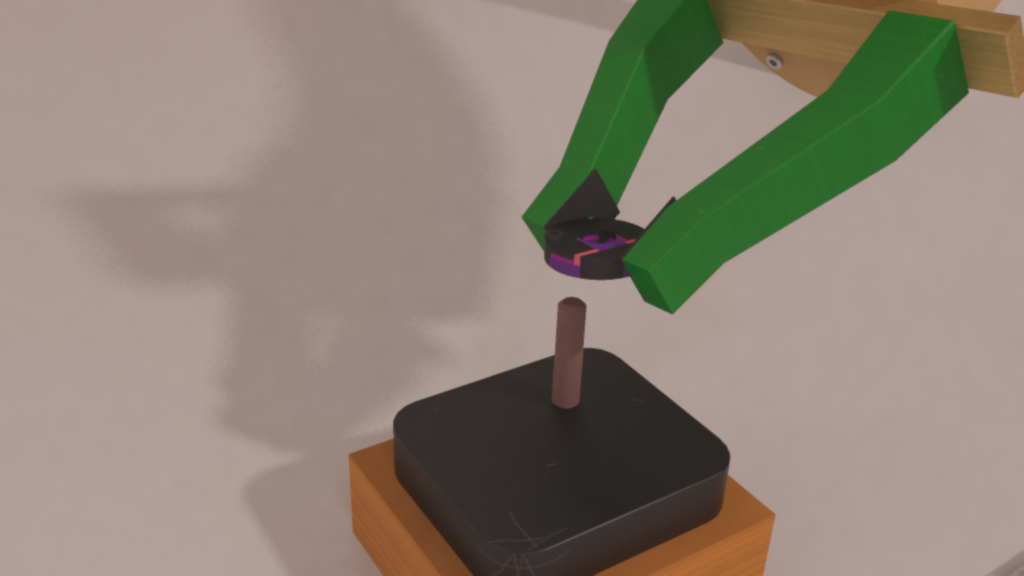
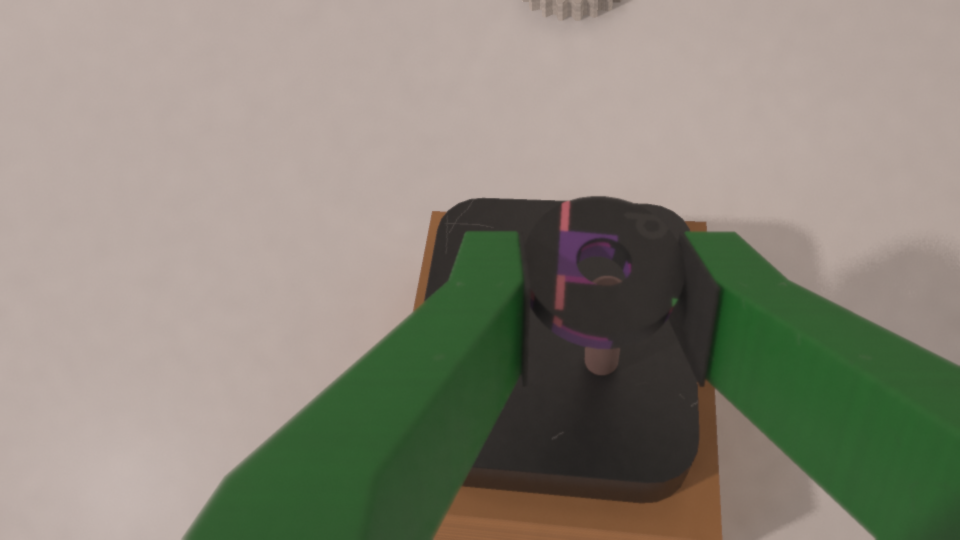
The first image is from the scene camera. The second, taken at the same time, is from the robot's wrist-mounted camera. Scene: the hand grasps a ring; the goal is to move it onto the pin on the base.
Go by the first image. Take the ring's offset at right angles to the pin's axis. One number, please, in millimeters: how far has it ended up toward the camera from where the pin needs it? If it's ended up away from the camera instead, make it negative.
-1.5 mm
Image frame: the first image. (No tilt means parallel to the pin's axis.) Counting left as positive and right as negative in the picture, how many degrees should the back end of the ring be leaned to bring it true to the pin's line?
-3°
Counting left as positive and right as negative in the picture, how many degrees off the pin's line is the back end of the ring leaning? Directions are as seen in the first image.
3°
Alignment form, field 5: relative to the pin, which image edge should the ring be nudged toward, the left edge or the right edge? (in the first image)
Left edge
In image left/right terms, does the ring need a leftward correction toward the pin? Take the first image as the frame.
Yes
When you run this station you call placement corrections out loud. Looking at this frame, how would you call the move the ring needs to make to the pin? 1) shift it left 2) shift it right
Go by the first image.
1
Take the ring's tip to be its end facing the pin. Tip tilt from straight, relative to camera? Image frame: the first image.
5° toward the camera.
